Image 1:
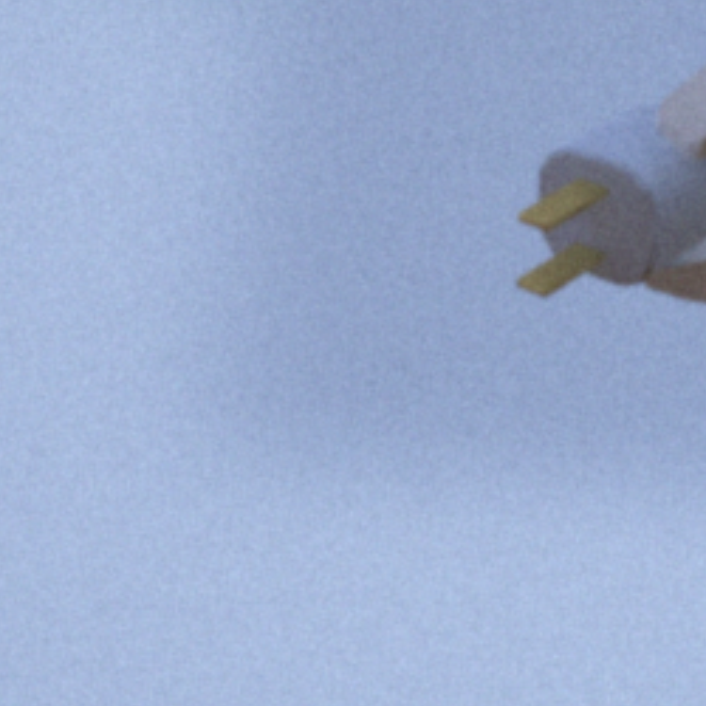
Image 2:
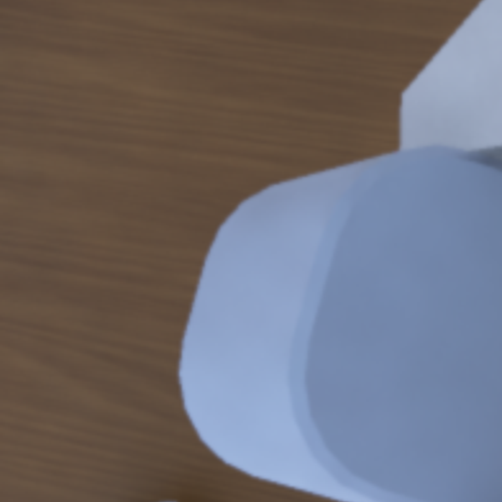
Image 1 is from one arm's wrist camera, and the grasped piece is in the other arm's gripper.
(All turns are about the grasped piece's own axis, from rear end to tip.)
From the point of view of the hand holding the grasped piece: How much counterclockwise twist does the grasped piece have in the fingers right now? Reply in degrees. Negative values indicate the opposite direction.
-16
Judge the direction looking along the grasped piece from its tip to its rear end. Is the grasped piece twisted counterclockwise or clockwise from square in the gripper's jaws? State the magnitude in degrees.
16 degrees counterclockwise
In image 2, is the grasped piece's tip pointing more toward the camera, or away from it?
Away
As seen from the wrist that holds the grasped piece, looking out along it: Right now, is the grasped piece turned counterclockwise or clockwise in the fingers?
Clockwise
